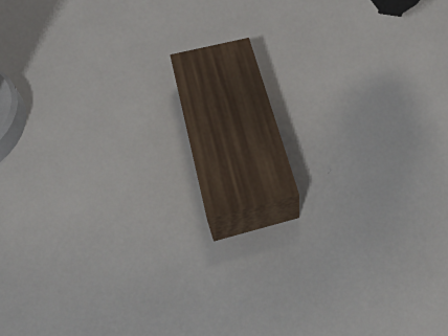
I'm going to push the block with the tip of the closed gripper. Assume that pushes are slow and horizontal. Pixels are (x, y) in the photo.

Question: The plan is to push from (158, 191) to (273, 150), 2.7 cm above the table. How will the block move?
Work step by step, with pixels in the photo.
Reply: In the photo, it goes mostly right.
The center of mass is at (232, 133). Projected to the push's height, it's at (230, 125).
The push's line passes below the center of mass.
Pushing right, below the center of mass, turns it counterclockwise.
Answer: It slides, and turns counterclockwise by about 45° (seen from above).
